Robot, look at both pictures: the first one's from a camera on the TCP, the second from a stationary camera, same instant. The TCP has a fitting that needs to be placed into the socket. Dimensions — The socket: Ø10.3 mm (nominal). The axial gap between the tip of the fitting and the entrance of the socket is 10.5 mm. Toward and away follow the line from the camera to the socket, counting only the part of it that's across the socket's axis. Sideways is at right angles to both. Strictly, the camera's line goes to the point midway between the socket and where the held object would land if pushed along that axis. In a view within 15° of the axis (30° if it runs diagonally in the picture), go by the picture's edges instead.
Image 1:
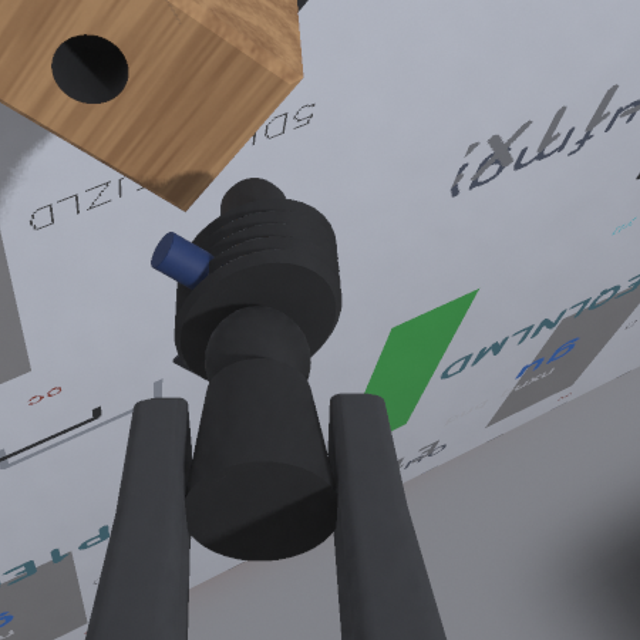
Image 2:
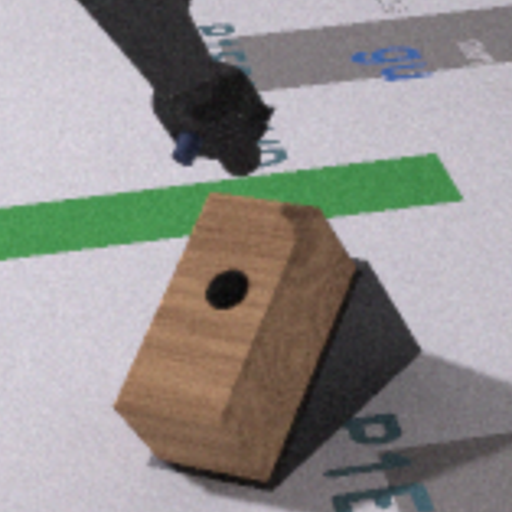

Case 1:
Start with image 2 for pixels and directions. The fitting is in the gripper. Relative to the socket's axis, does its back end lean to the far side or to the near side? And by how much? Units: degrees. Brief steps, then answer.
If it were straight, the fitting would be seen about 42° from end-on
It's seen about 42° from end-on
Its back end leans 42 - 42 = 0°
So: 0 degrees
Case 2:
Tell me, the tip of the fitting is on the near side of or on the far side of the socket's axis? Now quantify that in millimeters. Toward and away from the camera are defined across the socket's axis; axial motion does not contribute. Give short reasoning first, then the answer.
Image 2: tip at x=245, y=162, socket at x=227, y=289
Image 1: tip at x=254, y=200, socket at x=90, y=70
Let g be the gap along the axis, d the offset away from image 2's camera, and s the offset to the right in image 2
s ≈ 18.5 mm
In image 2 it looks 20.1 mm out along the axis: 0.64 g + 0.77 d - 0.02 s = 20.1
In image 1 it looks 12.2 mm out along the axis: 0.5 g - 0.4 d + 0.77 s = 12.2
Solving: g = 10.3 mm, d = 18.0 mm
So: far side, 18.0 mm
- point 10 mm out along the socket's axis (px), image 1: x=83, y=110
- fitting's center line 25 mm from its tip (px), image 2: x=200, y=94
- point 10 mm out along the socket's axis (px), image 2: x=209, y=265
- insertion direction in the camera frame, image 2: [0.31, 0.53, 0.79]
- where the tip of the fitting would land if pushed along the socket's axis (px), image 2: x=262, y=189
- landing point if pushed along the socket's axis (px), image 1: x=253, y=156
